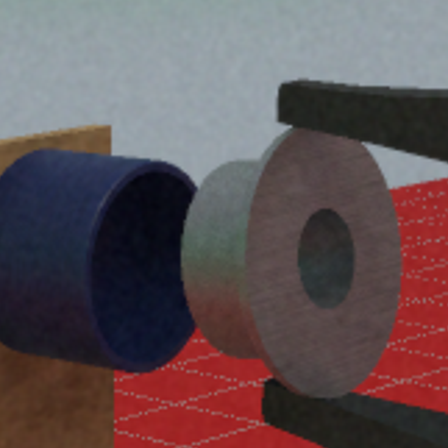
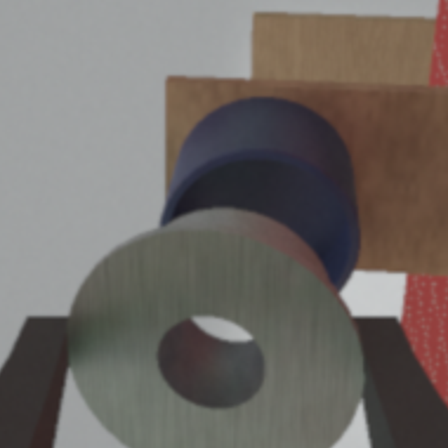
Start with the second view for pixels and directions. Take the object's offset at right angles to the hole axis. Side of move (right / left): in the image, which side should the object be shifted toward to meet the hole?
Right
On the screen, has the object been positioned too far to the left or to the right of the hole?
It has been positioned too far to the left.
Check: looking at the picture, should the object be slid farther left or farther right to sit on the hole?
Farther right
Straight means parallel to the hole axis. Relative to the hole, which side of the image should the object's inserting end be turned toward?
Left
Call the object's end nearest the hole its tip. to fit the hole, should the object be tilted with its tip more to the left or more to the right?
left
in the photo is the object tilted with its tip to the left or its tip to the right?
right
